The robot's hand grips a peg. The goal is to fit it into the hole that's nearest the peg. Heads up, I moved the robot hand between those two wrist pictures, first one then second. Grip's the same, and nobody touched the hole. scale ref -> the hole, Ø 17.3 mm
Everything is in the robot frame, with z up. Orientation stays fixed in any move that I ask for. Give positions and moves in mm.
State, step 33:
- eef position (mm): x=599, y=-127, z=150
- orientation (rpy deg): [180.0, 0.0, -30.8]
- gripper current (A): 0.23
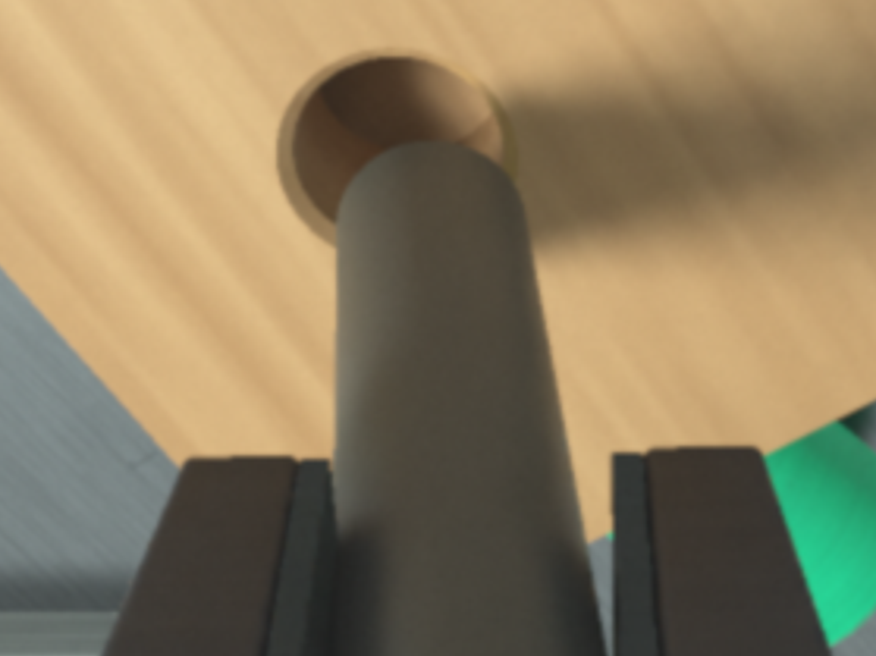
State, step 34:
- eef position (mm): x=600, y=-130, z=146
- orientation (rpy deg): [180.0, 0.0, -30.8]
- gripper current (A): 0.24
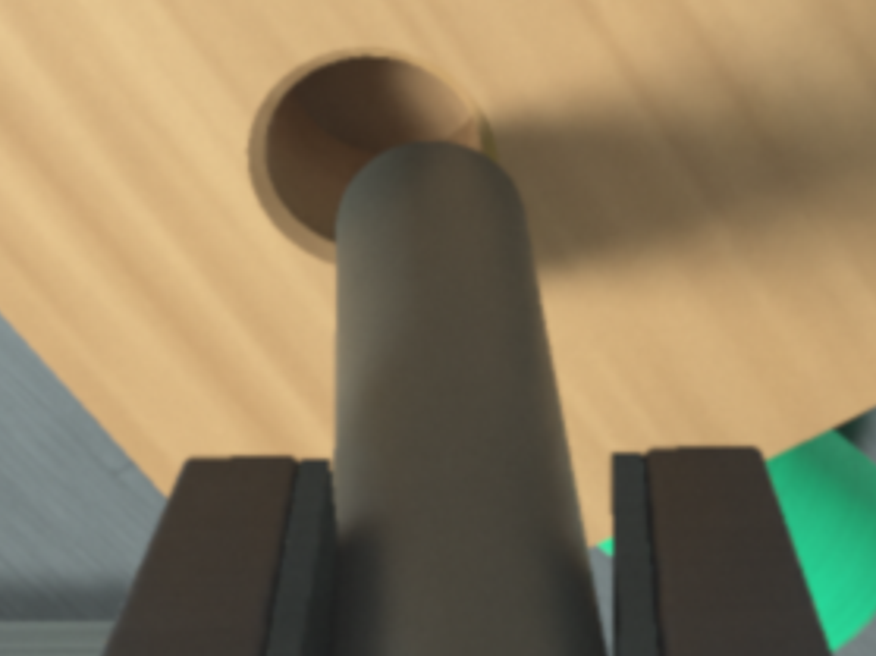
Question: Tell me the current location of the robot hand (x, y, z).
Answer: x=600, y=-130, z=146
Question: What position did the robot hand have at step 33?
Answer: x=599, y=-127, z=150
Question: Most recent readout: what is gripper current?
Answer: 0.24 A
